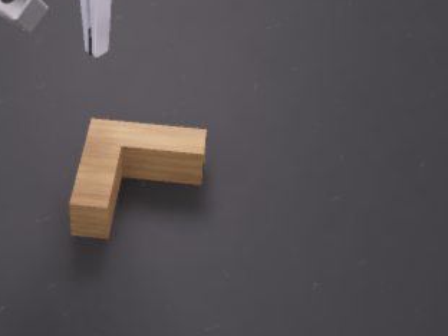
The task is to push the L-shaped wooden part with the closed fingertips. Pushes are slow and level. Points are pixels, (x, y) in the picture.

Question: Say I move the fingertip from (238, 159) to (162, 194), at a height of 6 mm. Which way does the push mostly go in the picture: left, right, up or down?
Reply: left

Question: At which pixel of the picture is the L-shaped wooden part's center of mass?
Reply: (125, 167)

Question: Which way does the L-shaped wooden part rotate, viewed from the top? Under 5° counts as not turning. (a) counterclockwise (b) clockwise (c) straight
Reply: b
